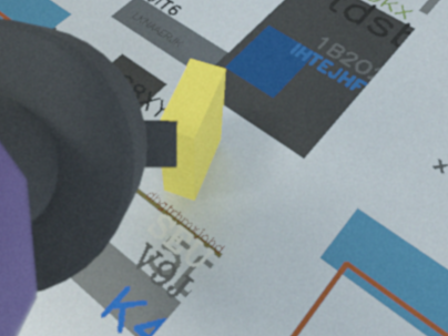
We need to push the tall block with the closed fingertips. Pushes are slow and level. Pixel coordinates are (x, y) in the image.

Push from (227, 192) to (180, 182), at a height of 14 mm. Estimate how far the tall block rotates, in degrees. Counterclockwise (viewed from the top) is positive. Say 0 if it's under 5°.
-27
